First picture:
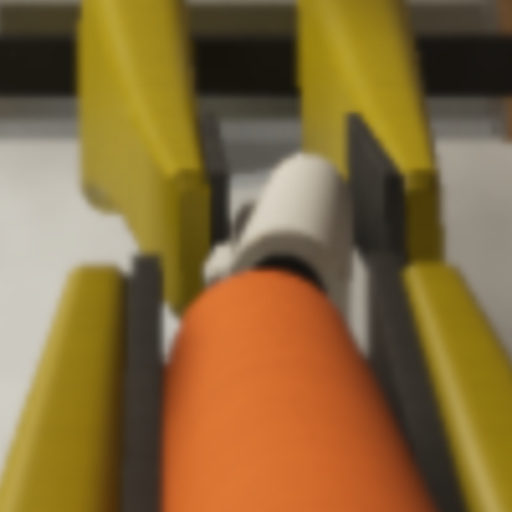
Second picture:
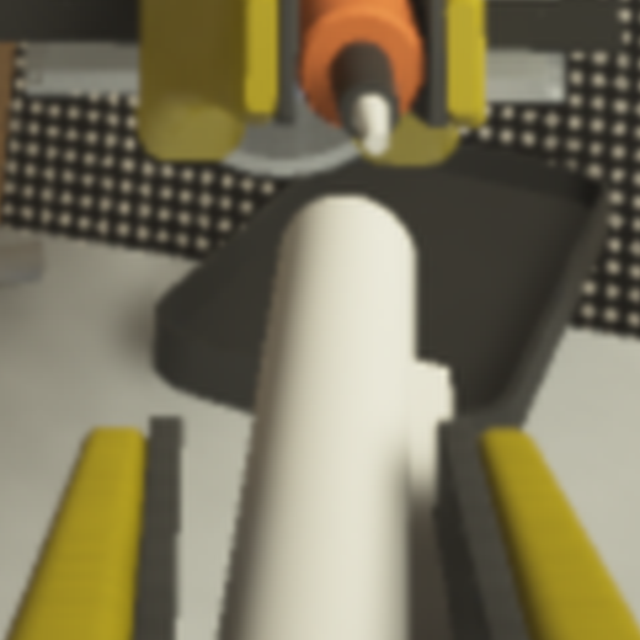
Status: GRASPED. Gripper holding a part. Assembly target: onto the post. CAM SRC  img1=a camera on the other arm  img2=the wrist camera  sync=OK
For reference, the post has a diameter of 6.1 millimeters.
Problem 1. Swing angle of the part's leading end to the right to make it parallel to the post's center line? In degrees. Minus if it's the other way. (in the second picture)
-9.0

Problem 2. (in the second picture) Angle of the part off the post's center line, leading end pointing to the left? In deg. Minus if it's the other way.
-9.0

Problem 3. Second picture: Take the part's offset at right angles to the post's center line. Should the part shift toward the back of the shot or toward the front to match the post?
Toward the front

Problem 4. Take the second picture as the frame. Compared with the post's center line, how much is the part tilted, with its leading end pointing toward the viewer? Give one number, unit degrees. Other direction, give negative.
1.8

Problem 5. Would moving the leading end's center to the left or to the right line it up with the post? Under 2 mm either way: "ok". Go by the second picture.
Right

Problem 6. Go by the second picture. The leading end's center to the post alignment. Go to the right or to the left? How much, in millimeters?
Right, 4 mm
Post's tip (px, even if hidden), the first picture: (249, 323)
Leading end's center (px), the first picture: (284, 305)
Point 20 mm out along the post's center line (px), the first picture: (233, 248)
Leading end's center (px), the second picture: (347, 256)
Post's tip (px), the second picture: (376, 143)
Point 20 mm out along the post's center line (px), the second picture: (408, 292)
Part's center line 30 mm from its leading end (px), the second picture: (313, 628)
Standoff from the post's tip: 13 mm
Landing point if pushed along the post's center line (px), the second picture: (333, 166)
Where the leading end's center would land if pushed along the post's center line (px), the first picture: (302, 359)

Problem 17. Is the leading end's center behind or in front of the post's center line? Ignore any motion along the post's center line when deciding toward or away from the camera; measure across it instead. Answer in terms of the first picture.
Behind

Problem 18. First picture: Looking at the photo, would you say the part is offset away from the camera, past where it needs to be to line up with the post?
Yes
